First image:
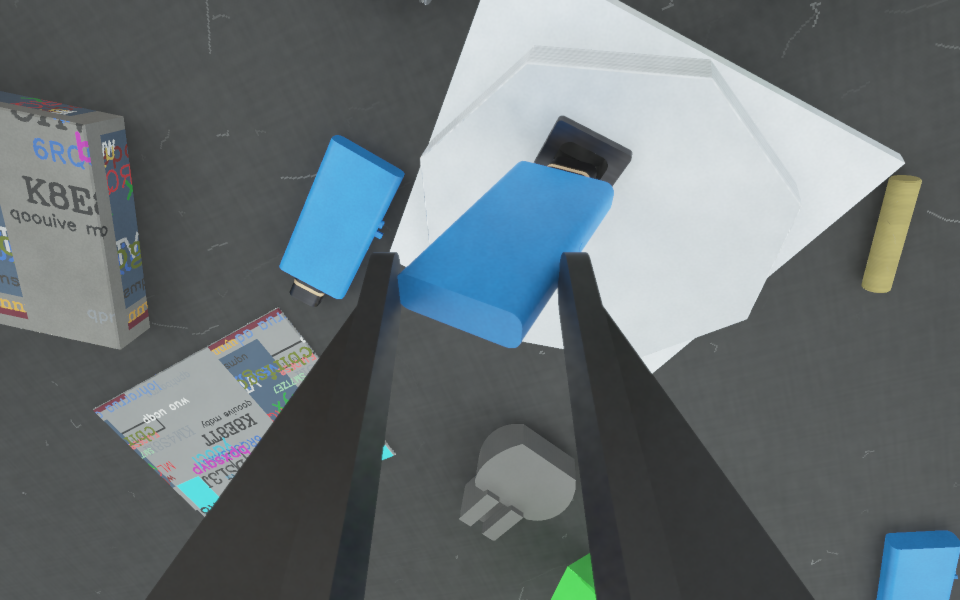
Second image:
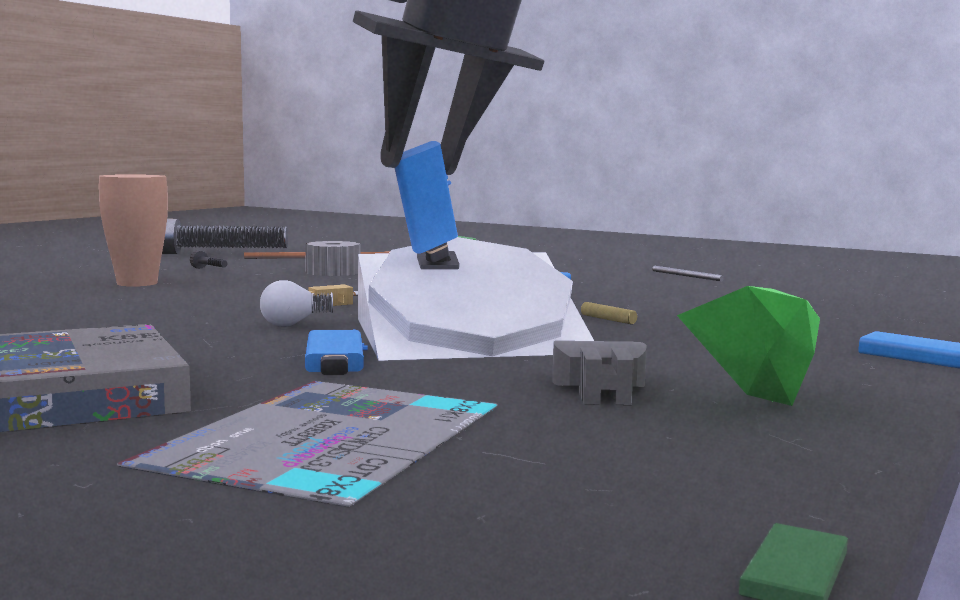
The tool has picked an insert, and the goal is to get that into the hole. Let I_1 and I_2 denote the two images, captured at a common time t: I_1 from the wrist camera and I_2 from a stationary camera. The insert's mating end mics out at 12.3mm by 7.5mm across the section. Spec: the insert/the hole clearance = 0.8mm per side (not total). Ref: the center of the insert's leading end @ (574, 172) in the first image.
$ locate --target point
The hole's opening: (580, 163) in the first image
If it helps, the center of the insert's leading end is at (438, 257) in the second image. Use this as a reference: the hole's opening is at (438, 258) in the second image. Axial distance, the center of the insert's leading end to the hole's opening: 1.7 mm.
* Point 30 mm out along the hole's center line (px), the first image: (563, 232)
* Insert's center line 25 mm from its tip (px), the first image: (537, 214)
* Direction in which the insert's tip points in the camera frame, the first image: [0.46, -0.56, 0.69]
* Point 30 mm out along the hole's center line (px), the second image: (441, 208)
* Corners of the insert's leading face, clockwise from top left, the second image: (426, 258), (443, 251), (450, 255), (432, 263)
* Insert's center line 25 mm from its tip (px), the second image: (430, 217)
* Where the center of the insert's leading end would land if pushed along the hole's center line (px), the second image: (438, 259)
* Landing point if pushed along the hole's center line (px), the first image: (575, 169)

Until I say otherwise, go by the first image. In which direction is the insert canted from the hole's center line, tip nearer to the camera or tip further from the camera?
Further

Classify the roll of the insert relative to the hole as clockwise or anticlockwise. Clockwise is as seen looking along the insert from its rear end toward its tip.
Anticlockwise

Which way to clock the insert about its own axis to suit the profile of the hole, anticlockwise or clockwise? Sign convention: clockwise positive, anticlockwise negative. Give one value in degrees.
+22

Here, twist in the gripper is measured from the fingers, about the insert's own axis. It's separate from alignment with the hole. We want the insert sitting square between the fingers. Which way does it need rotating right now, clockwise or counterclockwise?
It needs rotating counterclockwise, by 2°.

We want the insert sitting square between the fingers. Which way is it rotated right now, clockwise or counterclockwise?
Right now it's rotated clockwise, by 2°.

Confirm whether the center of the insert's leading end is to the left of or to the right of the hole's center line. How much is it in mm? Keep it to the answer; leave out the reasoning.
1.0 mm left

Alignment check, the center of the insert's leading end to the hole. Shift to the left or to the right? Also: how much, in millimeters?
1.0 mm right

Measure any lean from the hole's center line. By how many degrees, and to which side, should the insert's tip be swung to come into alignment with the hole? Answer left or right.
13 degrees, left

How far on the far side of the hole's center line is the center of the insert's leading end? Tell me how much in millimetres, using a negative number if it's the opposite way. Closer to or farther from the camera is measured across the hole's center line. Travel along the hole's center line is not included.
+1.9

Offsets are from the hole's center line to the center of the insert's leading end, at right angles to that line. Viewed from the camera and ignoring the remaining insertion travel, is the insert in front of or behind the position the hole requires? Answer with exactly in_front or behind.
behind

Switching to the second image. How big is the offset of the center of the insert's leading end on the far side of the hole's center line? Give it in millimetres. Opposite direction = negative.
-2.2

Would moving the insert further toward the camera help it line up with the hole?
No
